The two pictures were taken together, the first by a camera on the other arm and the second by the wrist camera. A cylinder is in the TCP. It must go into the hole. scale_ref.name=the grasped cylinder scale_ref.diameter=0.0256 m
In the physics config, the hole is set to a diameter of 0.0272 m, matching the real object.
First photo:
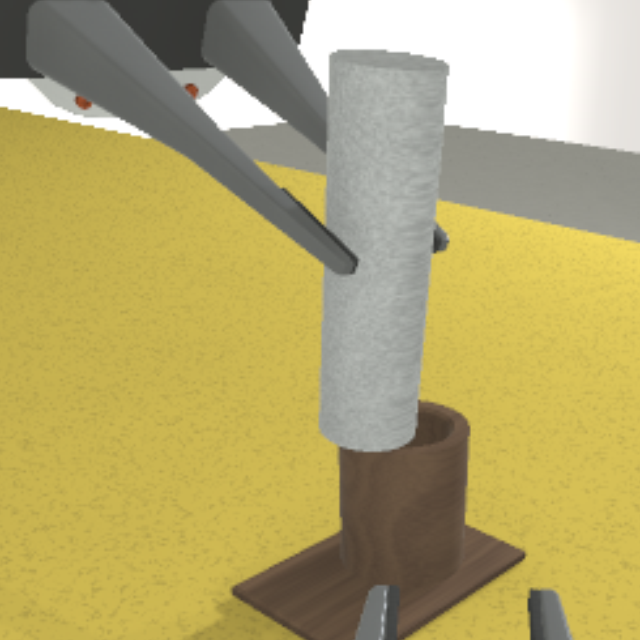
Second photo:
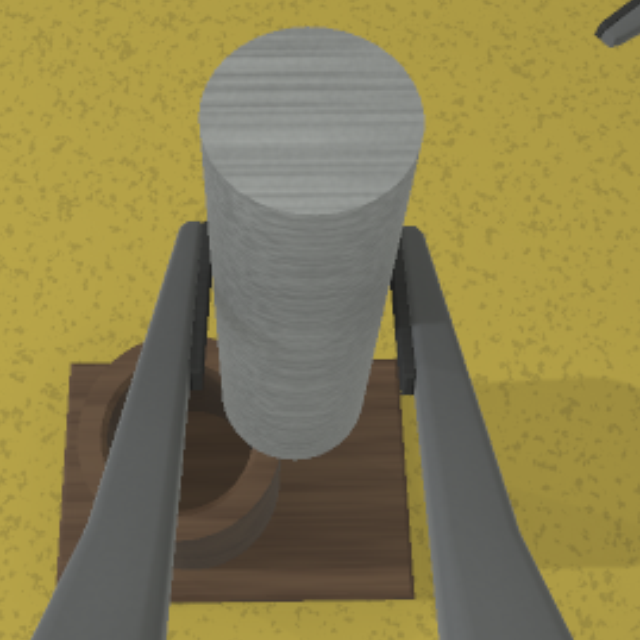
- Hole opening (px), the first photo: (404, 425)
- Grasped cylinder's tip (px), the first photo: (367, 427)
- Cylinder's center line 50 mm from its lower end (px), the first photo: (378, 240)
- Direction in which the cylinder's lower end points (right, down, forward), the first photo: [-0.09, 0.83, 0.55]
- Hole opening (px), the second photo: (180, 433)
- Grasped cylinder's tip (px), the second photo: (292, 389)
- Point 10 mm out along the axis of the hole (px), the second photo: (176, 420)
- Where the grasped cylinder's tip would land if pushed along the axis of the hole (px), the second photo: (291, 400)
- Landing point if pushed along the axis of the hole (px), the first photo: (367, 454)
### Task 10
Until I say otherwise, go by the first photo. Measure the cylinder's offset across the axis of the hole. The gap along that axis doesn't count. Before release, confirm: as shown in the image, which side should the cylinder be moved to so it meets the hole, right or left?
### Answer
Right
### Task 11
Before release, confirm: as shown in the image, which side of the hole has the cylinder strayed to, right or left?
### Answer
Left
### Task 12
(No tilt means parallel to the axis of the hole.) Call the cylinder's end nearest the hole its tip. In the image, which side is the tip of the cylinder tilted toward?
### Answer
Left
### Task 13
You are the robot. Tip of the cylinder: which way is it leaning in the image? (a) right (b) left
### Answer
b
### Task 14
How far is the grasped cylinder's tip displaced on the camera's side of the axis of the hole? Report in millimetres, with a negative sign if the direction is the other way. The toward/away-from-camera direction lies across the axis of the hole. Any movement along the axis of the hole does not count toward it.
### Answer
19.1
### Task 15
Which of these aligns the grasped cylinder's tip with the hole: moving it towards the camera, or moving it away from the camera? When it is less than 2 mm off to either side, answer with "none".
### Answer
Away
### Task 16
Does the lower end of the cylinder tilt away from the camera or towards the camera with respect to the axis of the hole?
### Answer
Away
